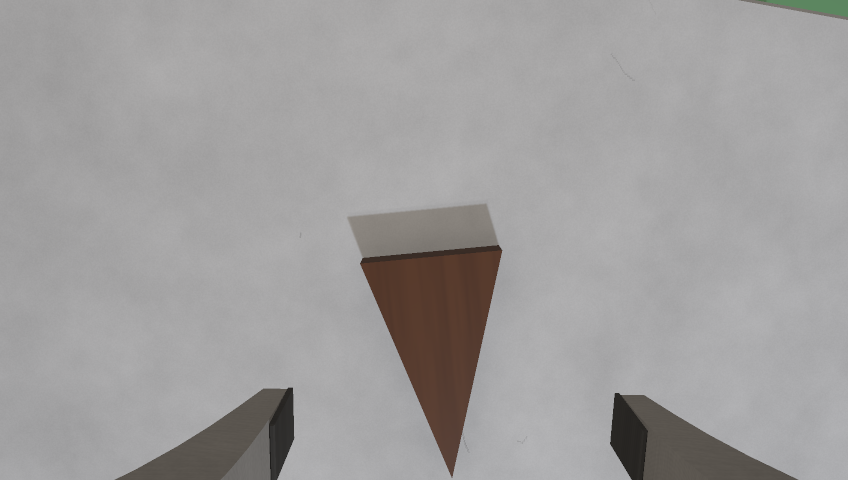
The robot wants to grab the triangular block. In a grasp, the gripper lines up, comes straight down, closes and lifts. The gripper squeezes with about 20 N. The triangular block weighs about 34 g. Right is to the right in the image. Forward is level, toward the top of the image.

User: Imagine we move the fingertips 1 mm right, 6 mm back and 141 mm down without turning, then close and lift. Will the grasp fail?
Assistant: No.

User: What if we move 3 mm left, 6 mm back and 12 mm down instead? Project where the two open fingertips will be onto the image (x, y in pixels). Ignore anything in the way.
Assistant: [294, 412] and [586, 417]

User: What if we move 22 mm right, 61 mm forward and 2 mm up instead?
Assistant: [372, 186] and [720, 193]

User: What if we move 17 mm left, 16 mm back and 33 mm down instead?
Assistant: [267, 409] and [526, 413]

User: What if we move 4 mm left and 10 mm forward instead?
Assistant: [278, 378] and [600, 383]

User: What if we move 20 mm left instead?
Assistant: [220, 413] and [538, 418]

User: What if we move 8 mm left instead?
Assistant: [264, 413] and [583, 418]

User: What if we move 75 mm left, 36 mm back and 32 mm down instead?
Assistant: [95, 467] and [350, 471]

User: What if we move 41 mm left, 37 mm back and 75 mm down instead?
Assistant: [238, 407] and [446, 411]
